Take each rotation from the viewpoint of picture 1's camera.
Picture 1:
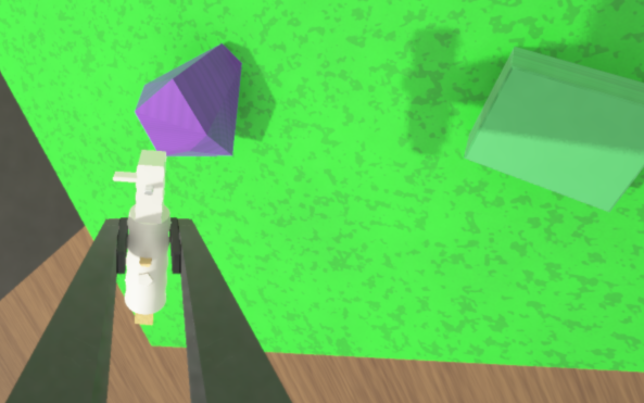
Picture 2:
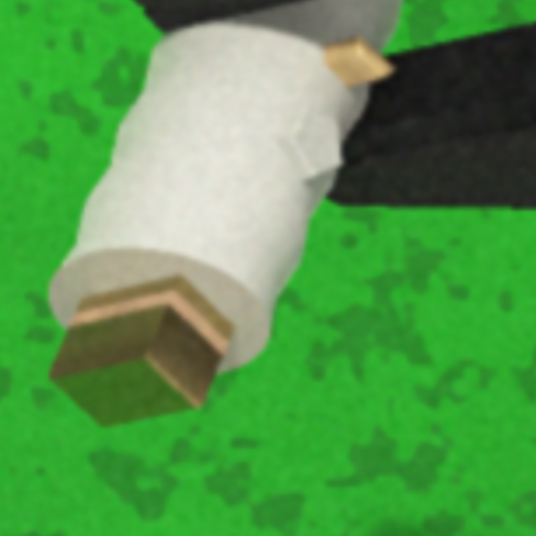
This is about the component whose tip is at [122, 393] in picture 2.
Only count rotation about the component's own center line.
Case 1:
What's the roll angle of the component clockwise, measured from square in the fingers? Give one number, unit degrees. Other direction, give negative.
5
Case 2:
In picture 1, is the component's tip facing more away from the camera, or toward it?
away
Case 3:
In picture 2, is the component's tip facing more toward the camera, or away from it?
toward
